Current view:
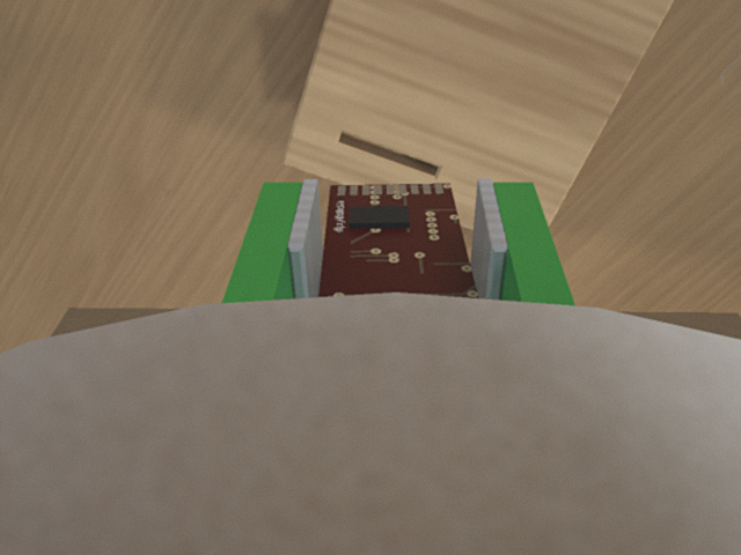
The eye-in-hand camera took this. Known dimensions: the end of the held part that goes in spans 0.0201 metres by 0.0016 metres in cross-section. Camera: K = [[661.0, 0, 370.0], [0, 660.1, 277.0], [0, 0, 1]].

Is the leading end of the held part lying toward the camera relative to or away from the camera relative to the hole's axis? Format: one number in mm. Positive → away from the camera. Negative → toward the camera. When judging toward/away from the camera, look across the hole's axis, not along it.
-2
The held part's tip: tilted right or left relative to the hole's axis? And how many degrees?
left, 3°
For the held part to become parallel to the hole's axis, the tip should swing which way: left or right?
right
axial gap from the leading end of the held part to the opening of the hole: 23 mm
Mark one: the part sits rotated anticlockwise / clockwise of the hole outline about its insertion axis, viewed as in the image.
anticlockwise
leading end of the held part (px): (390, 188)
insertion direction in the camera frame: [0.05, -0.50, 0.86]
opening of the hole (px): (388, 155)
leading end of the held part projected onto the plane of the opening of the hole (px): (392, 143)
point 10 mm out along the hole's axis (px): (387, 173)
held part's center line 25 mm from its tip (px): (395, 267)
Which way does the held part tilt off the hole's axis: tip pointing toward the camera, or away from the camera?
toward
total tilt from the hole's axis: 4°
